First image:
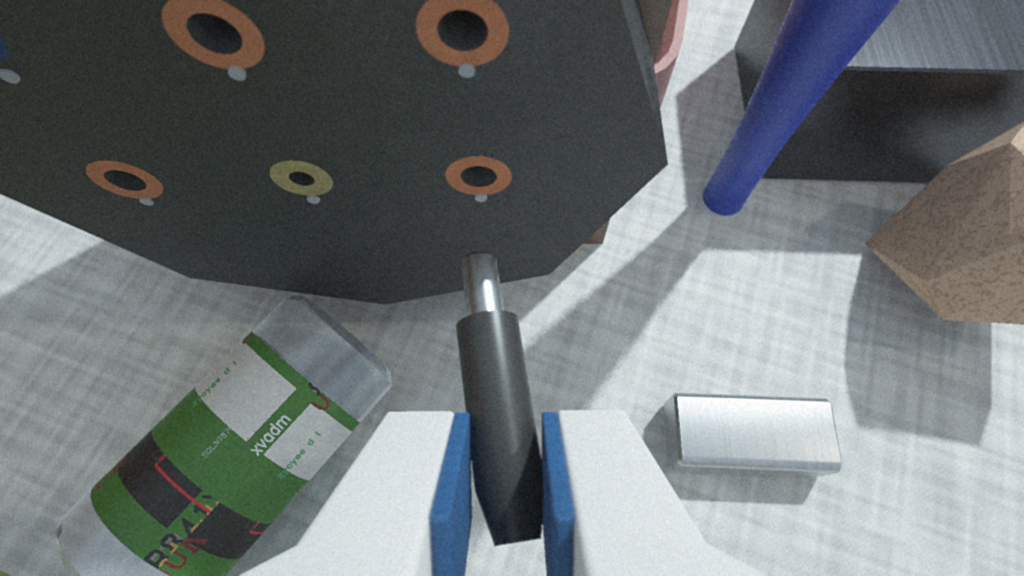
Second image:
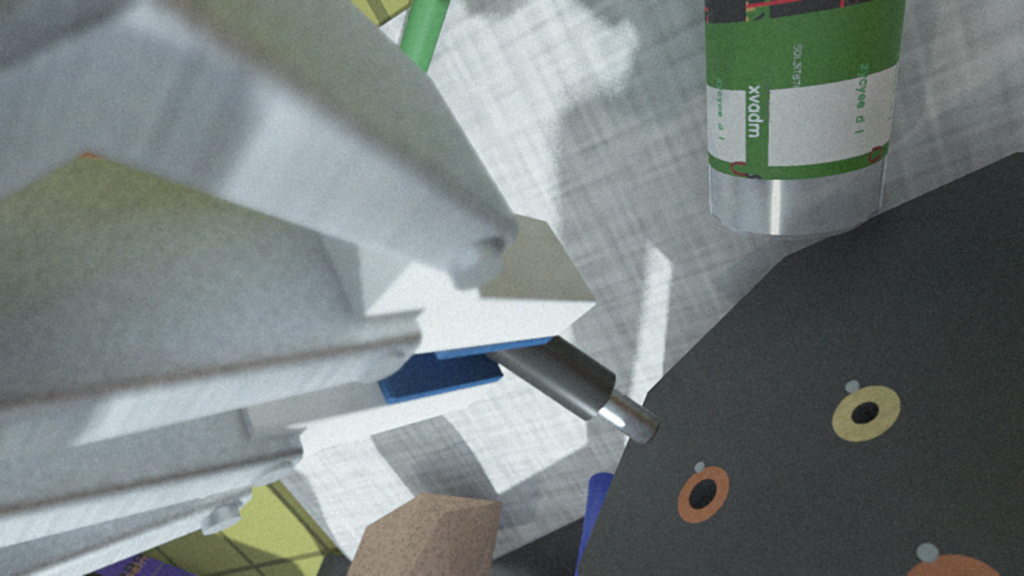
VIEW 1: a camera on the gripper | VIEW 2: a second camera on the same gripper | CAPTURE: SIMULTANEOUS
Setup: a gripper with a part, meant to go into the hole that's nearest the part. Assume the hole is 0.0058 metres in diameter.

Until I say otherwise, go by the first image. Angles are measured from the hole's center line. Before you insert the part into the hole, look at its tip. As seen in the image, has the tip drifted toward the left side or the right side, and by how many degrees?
The left side, 8 degrees
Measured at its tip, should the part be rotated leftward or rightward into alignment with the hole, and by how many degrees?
Rightward, 8°
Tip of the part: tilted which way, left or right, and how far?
8° to the left
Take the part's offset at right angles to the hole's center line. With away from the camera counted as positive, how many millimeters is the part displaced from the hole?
3.6 mm
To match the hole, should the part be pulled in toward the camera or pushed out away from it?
Pulled in
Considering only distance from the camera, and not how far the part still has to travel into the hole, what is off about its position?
It is too far from the camera
